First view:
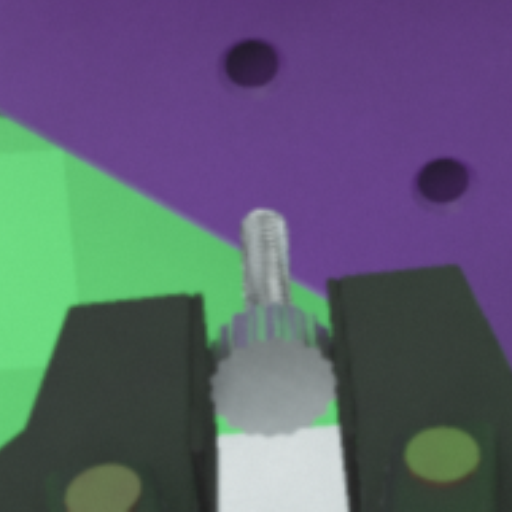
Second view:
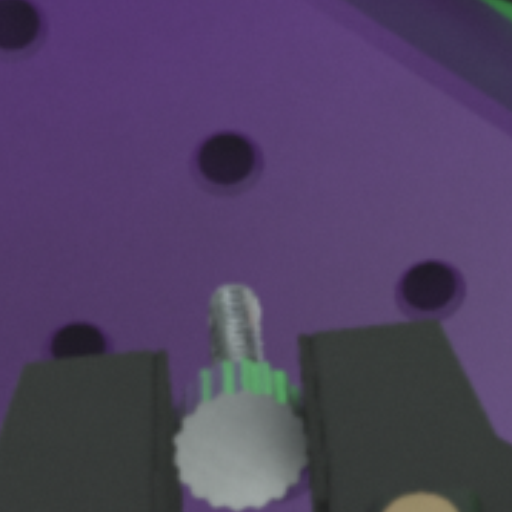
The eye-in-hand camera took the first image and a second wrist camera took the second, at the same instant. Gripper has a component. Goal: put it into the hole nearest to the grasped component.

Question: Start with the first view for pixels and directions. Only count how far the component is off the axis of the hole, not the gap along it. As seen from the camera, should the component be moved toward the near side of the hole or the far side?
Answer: near
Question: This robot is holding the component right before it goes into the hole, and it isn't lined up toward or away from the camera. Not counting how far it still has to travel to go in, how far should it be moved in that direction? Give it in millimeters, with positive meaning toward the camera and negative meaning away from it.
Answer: +0.9 mm
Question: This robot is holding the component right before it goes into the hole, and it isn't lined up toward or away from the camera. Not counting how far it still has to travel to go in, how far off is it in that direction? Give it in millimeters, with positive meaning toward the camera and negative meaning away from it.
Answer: -0.9 mm
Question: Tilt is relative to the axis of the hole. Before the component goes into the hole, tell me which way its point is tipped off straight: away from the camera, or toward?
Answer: Toward
